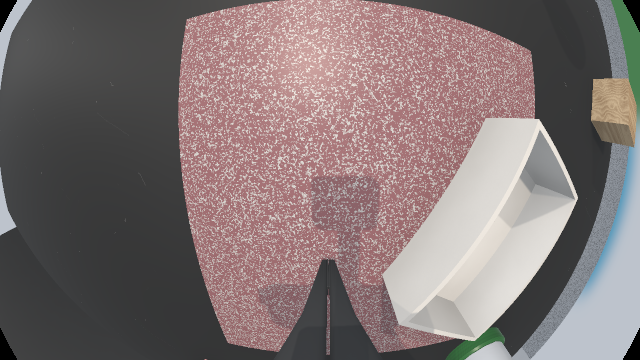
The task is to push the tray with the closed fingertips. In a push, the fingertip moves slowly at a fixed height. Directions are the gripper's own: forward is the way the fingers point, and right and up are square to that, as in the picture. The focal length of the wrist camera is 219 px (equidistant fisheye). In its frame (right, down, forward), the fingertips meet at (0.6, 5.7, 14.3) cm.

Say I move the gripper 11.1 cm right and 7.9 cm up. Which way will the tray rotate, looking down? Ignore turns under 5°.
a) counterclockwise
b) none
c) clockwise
c
